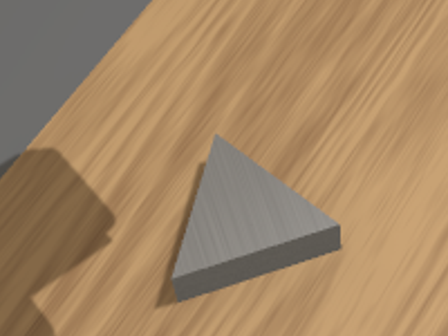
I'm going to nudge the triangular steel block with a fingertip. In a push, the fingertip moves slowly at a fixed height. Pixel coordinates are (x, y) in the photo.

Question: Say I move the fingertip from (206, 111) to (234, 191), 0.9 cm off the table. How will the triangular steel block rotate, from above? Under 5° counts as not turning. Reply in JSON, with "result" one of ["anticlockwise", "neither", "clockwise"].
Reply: {"result": "neither"}
